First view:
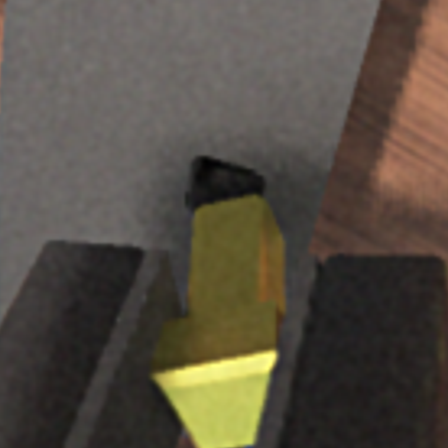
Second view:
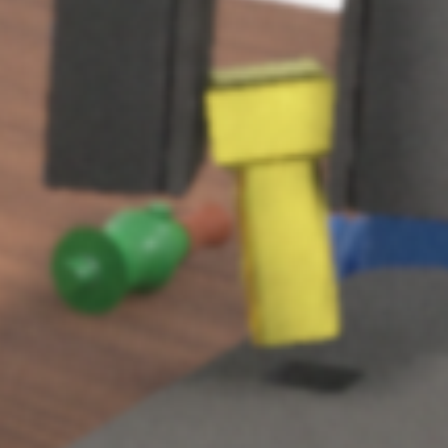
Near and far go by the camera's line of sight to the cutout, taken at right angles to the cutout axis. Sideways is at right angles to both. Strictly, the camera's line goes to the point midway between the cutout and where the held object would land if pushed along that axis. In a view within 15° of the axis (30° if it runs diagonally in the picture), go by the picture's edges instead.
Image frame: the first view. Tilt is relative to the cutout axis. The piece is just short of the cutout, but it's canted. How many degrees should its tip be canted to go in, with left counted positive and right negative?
-10.7°

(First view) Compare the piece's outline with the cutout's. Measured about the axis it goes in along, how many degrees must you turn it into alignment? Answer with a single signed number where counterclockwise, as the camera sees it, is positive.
-28.1 degrees

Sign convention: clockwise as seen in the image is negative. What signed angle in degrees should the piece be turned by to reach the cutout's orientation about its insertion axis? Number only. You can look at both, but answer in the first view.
-28.1

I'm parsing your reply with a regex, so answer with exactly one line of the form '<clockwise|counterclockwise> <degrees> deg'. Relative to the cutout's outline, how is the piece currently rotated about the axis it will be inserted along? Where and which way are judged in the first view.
counterclockwise 28.1 deg

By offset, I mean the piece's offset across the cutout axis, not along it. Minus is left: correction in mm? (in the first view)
-3.0 mm

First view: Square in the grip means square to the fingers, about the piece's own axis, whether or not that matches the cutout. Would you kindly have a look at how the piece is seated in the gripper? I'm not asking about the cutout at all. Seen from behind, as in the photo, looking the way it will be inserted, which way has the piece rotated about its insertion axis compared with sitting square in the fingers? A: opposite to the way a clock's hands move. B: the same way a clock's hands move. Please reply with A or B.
A

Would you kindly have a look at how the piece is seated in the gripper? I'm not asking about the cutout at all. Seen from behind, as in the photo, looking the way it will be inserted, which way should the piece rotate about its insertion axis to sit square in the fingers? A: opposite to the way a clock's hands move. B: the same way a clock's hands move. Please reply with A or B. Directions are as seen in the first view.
B

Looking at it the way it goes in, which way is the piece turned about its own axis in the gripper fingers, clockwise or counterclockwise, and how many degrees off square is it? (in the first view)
8.9° counterclockwise

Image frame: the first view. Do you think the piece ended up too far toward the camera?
No

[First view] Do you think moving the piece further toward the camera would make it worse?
No

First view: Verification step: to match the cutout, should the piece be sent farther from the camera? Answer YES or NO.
NO
